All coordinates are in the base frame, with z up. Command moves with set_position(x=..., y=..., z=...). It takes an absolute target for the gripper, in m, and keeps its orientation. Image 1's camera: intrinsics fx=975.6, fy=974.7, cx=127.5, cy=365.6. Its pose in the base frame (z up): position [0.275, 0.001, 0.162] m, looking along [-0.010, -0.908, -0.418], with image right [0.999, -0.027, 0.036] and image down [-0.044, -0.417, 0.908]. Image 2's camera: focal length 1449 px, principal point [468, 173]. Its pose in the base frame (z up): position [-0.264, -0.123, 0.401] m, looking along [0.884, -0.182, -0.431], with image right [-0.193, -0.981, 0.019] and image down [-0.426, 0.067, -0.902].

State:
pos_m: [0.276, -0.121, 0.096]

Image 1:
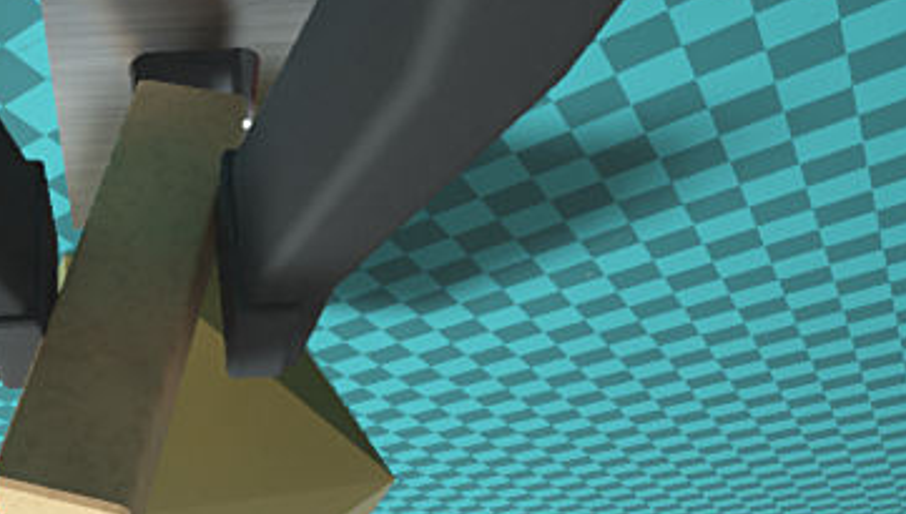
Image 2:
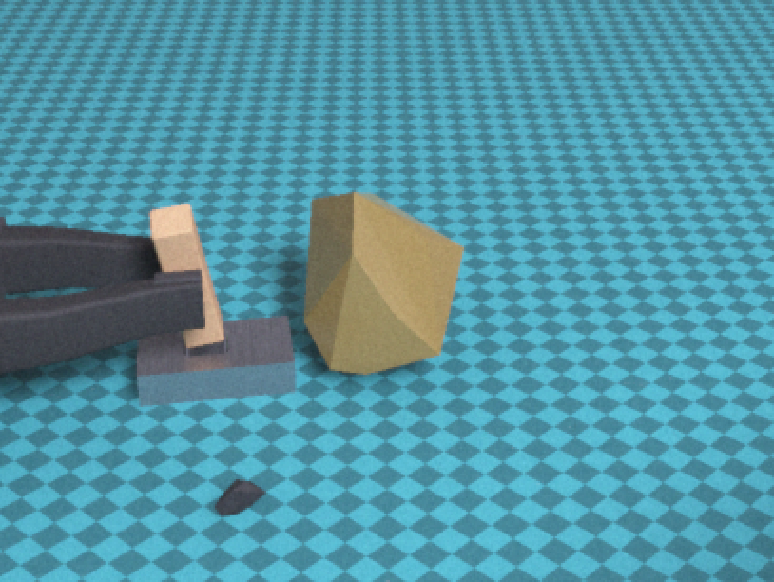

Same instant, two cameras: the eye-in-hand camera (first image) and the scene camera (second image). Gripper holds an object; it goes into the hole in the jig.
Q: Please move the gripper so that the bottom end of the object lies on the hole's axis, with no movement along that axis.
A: set_position(x=0.277, y=-0.121, z=0.096)
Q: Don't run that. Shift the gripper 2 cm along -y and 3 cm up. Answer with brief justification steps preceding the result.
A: Now at [0.276, -0.121, 0.096]
Move by [0.000, -0.020, 0.030]
x: 0.276 + 0.000 = 0.276
y: -0.121 - 0.020 = -0.141
z: 0.096 + 0.030 = 0.126
Answer: set_position(x=0.276, y=-0.141, z=0.126)
